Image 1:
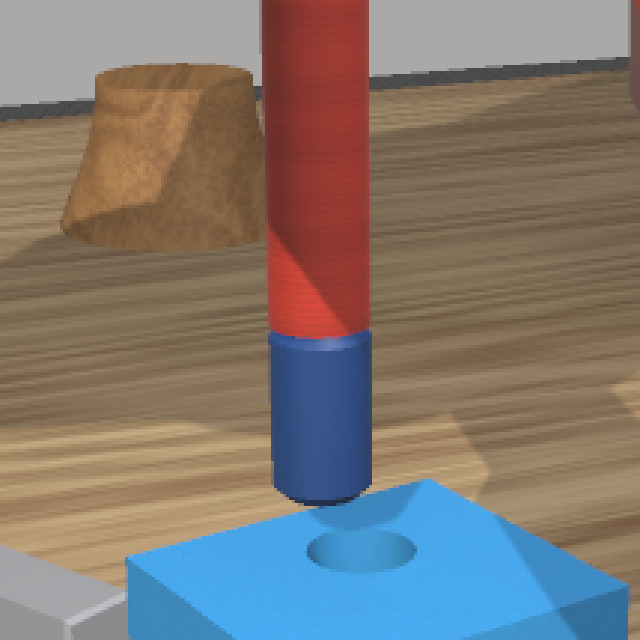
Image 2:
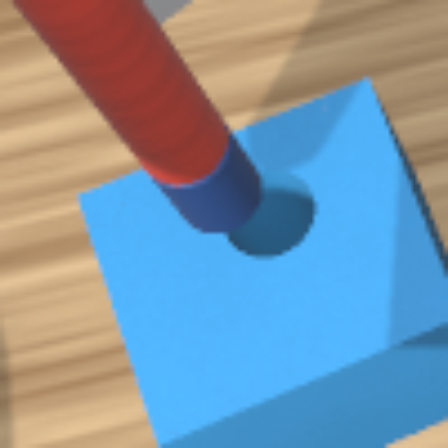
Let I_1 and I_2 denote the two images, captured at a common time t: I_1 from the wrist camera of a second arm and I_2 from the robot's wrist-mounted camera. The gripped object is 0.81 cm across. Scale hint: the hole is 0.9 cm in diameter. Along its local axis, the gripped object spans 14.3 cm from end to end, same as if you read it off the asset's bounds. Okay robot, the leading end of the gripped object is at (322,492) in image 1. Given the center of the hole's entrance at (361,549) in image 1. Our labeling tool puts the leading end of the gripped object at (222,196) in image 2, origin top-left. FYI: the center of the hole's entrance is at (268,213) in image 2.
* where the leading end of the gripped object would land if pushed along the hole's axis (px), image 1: (323,553)
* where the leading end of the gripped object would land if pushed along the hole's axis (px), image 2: (236,215)
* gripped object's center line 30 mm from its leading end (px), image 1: (316,125)
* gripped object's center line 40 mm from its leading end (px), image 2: (98,27)
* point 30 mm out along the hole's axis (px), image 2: (190,97)
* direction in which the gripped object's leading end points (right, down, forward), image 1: [0.01, 0.95, 0.31]
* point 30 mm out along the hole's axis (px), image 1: (359,192)
